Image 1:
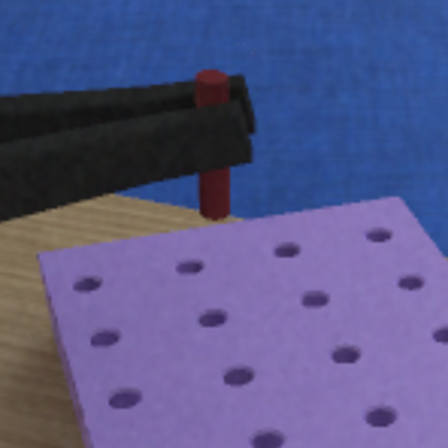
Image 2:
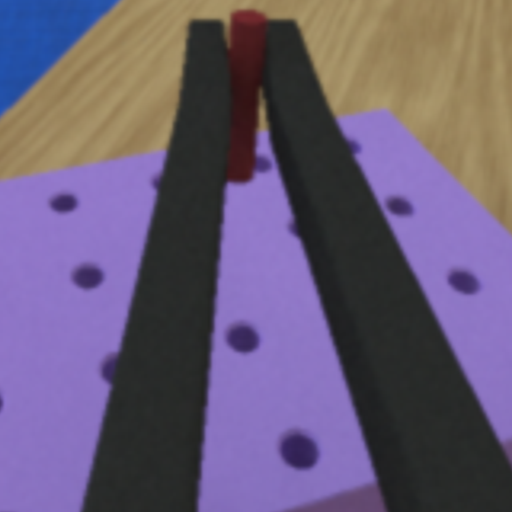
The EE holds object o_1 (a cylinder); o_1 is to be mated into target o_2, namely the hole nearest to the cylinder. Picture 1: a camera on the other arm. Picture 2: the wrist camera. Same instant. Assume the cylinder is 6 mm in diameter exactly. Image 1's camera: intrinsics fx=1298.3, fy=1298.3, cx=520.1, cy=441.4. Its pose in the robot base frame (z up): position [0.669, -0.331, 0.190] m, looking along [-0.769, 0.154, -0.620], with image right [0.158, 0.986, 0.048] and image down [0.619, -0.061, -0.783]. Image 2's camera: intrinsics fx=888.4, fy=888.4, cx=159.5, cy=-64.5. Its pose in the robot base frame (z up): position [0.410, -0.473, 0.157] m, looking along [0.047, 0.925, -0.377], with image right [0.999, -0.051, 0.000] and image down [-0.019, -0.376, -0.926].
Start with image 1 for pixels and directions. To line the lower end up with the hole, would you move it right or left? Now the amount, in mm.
1.1 mm right
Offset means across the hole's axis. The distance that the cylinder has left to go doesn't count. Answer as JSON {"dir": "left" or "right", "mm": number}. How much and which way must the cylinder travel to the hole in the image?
{"dir": "right", "mm": 1.1}
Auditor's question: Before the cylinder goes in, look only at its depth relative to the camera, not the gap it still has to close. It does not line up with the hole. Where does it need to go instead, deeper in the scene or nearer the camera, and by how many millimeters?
Nearer the camera, 2.8 mm
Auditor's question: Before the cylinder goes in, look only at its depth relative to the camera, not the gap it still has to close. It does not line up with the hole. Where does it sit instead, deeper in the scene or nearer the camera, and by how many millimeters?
Deeper in the scene, 2.8 mm
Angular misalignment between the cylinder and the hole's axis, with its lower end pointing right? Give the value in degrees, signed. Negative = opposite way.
-4
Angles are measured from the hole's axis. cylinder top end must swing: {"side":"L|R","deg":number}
{"side":"L","deg":4}
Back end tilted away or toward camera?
toward
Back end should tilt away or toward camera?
away
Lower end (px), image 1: (214, 212)
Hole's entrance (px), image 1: (237, 375)
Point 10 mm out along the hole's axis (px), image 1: (233, 337)
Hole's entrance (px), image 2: (243, 336)
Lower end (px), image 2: (236, 174)
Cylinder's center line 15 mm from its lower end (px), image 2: (242, 95)
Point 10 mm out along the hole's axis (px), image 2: (245, 295)
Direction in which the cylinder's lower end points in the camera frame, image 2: [-0.04, 0.95, 0.30]
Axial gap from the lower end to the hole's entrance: 38.3 mm
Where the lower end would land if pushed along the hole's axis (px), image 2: (230, 342)
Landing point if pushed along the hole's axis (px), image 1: (231, 368)
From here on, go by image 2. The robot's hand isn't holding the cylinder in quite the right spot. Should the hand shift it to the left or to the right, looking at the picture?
It should shift it to the right.
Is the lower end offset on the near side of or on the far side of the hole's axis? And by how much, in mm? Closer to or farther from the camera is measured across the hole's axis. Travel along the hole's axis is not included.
1.7 mm to the near side
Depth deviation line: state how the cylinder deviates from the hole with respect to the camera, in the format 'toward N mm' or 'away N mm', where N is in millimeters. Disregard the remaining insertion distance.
toward 1.7 mm
